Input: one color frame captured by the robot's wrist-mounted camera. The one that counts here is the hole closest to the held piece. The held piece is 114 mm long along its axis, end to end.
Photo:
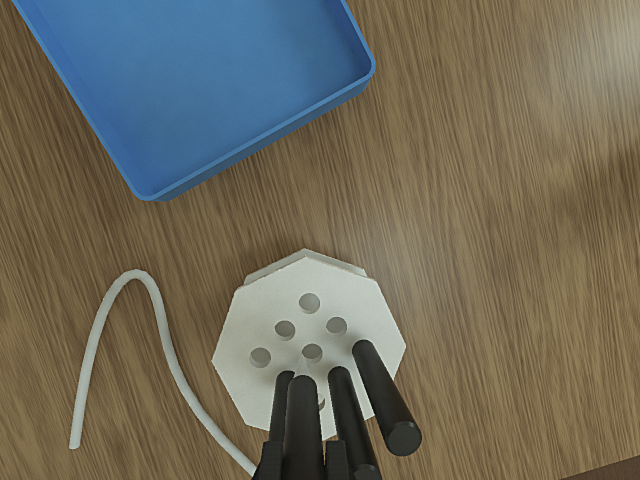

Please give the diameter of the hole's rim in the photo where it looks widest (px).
21 px
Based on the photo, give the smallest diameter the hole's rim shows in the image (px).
20 px
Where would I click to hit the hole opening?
(312, 353)
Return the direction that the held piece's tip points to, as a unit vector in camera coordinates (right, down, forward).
[-0.06, -0.05, 1.00]
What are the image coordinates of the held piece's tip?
(302, 356)
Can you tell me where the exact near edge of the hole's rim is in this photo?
(311, 343)
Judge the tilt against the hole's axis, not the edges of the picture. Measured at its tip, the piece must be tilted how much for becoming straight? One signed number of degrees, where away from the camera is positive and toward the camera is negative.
-3°
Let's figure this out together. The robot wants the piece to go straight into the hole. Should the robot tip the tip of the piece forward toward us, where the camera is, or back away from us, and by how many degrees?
Forward toward us, 3 degrees.
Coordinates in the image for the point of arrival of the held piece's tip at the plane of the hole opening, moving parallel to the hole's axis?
(302, 356)
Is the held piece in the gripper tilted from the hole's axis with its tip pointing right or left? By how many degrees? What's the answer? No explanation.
0°
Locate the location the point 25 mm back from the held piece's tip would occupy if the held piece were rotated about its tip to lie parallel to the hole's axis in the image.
(302, 378)
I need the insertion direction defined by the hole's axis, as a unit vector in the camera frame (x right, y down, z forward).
[-0.06, -0.10, 0.99]
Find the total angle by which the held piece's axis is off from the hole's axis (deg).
3°
